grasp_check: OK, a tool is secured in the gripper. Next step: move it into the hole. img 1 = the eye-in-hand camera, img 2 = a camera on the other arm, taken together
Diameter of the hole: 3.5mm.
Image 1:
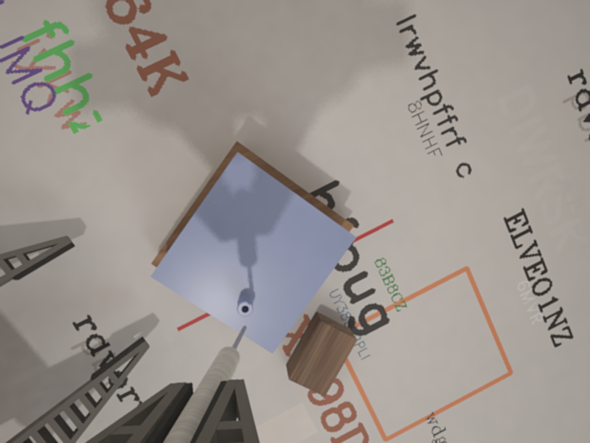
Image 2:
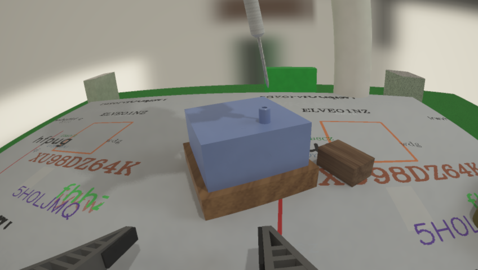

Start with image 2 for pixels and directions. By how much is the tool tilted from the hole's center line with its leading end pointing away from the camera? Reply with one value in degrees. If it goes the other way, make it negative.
6
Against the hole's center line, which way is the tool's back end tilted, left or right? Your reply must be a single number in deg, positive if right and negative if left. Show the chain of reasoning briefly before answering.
Leading end at (268, 87)
50 mm back along its center line: (251, 4)
If it were straight, that would be at (264, 3)
The difference has a component of 12.9 px left
At about 1.82 px/mm, that's 12.9 / 1.82 = 7.1 mm
Its back end leans asin(7.1 / 50) = 8° that way, so its leading end points right
So: -8
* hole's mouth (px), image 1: (245, 309)
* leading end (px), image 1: (245, 325)
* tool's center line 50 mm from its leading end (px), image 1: (216, 381)
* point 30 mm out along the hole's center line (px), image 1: (244, 337)
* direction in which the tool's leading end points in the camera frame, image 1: [0.06, -0.04, 1.00]
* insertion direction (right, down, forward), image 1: [-0.10, -0.11, 0.99]
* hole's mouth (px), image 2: (264, 107)
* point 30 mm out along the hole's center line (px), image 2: (262, 58)
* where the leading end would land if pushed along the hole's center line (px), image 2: (268, 107)
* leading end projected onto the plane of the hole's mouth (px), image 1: (246, 314)
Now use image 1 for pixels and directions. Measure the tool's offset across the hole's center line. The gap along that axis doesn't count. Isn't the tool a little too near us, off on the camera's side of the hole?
No
